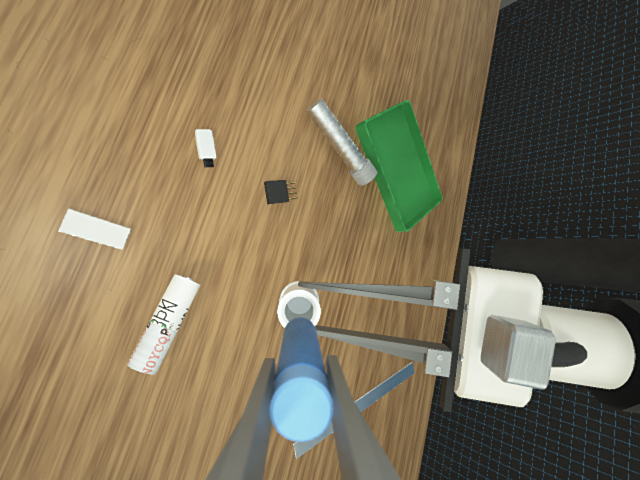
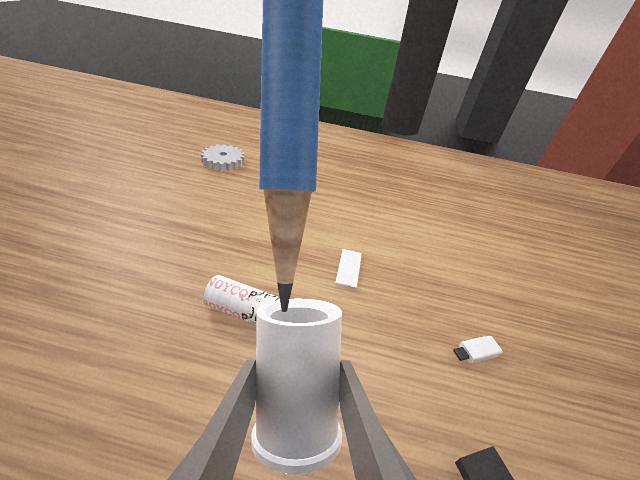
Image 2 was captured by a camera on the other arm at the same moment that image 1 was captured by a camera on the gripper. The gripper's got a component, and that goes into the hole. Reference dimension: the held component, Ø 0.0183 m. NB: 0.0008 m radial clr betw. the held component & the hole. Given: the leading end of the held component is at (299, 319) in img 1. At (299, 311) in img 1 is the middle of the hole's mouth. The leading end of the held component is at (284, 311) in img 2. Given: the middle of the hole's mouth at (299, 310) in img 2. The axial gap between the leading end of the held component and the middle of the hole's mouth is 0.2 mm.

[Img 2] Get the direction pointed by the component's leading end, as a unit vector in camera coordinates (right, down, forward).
[-0.04, 0.99, 0.12]
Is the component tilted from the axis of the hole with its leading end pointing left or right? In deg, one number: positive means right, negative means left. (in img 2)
-1
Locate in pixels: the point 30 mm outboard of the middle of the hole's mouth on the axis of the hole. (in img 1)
(298, 321)
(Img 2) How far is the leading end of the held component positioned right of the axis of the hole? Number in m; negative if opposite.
-0.0051
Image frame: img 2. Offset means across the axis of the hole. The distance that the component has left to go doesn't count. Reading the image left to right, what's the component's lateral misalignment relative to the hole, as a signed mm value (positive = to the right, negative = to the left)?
-5.1 mm
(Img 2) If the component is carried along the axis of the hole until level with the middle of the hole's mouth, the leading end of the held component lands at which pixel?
(284, 311)
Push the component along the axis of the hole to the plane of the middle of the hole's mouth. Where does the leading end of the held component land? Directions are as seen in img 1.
(299, 319)
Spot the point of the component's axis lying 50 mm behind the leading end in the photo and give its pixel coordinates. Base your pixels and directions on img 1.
(300, 338)
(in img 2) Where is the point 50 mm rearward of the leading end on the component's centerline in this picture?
(288, 160)
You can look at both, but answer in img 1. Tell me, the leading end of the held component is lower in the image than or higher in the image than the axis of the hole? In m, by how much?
Lower, 0.0052 m
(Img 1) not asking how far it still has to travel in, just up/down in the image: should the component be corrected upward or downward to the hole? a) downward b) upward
b
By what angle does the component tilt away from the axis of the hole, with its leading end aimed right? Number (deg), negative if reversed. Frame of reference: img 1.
0
